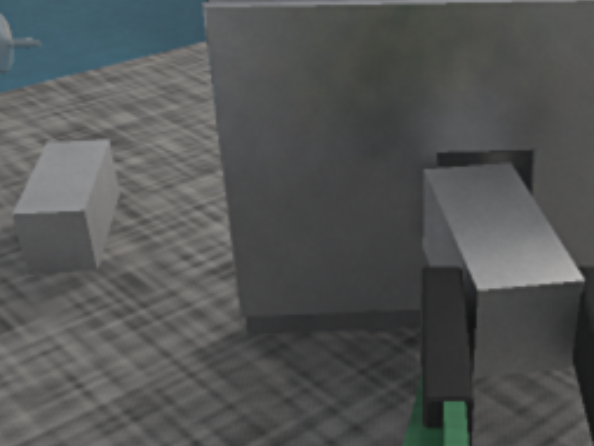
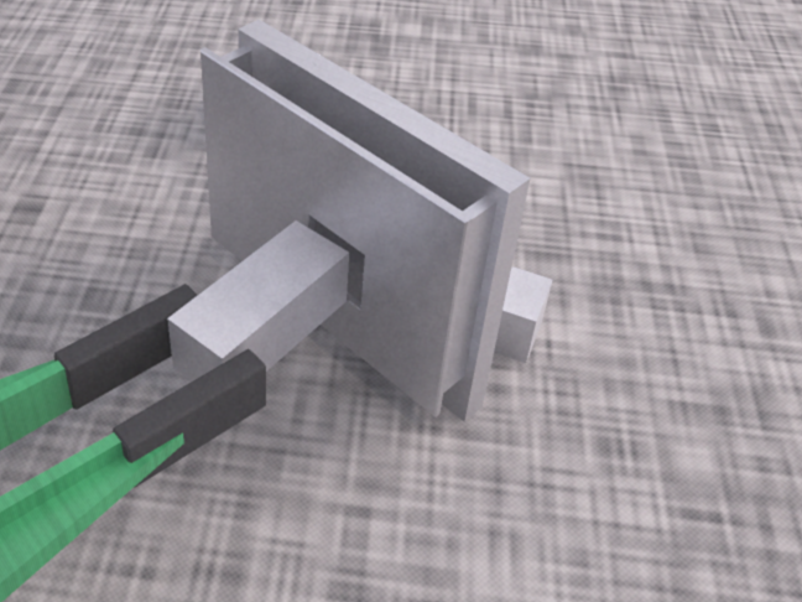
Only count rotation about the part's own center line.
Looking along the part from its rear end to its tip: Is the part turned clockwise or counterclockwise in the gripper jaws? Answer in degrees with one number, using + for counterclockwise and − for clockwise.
0
